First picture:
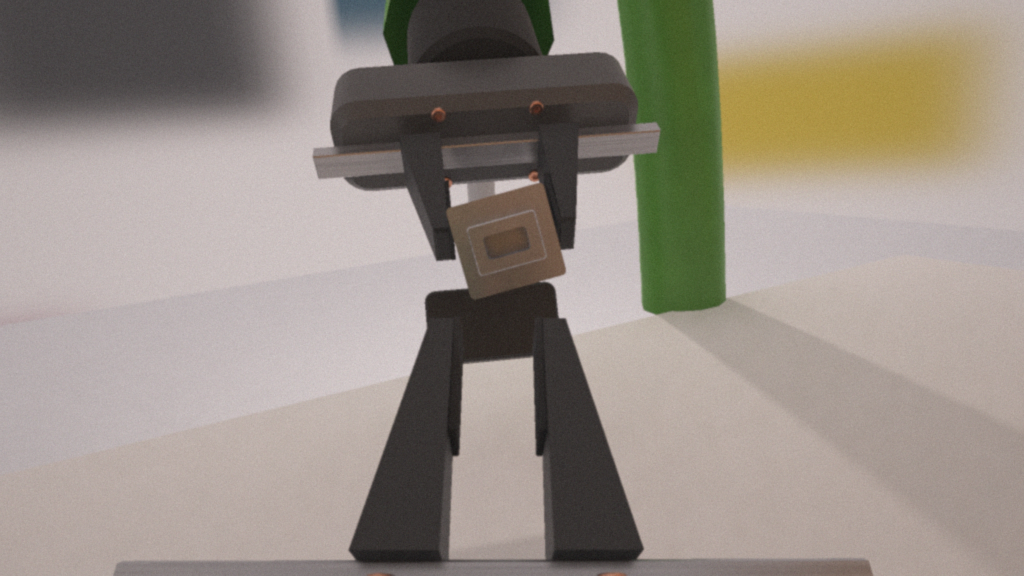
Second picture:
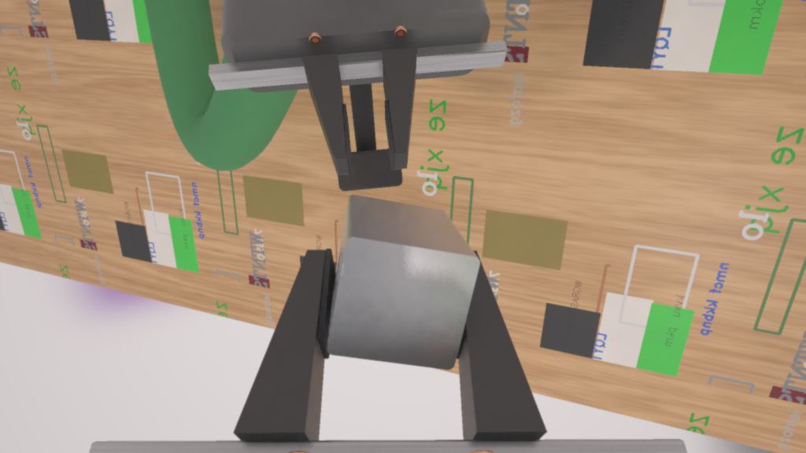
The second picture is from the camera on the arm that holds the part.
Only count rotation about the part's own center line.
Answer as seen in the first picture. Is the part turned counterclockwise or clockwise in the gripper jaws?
counterclockwise
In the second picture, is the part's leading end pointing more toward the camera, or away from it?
away
